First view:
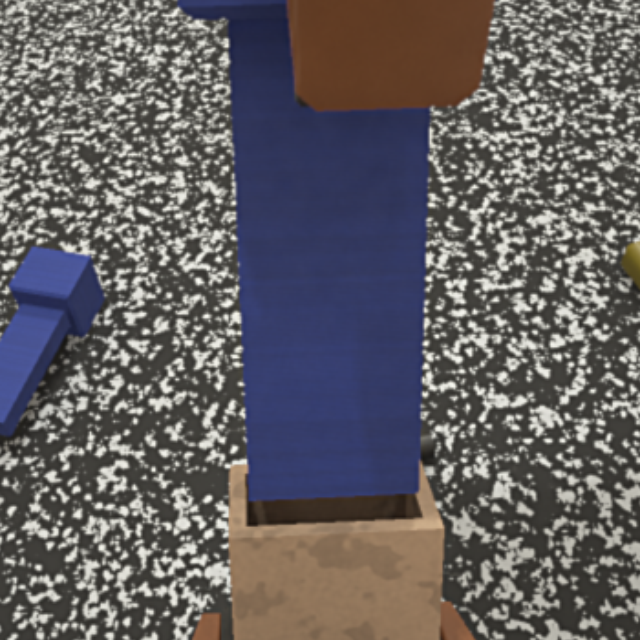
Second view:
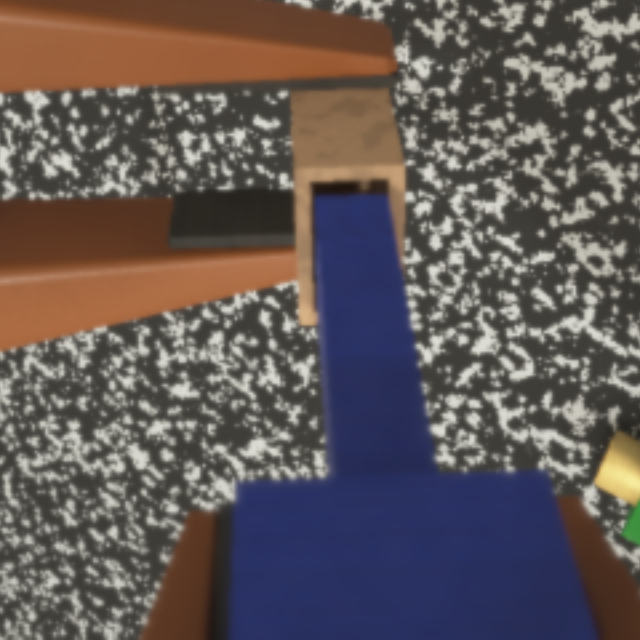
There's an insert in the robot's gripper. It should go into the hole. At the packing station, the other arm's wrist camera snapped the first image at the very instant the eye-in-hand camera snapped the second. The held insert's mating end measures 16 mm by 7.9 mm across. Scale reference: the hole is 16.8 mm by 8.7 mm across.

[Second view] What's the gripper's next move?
It's lined up and straight, so slide it straight in.
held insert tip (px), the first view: x=330, y=472
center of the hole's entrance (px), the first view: x=330, y=494
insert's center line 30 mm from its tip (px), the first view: x=327, y=176
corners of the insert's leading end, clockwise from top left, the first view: x=248, y=453, x=404, y=447, x=419, y=493, x=248, y=500
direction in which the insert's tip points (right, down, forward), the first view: [0.03, 0.95, 0.32]
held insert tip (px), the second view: x=352, y=259
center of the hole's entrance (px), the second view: x=350, y=247
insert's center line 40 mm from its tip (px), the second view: x=385, y=540
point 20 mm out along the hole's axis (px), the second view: x=364, y=360
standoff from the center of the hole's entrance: 2.6 mm
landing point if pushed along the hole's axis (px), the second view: x=350, y=247
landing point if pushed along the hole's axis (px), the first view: x=330, y=494
